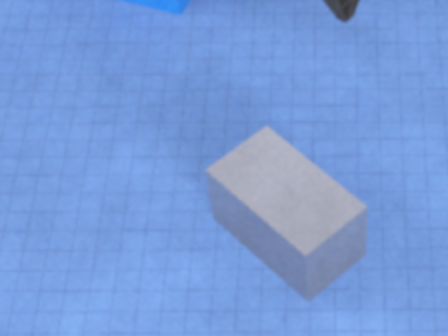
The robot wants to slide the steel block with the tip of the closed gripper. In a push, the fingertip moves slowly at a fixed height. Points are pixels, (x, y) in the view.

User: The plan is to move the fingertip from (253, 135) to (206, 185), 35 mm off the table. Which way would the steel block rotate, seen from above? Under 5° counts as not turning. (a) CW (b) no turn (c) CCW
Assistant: c
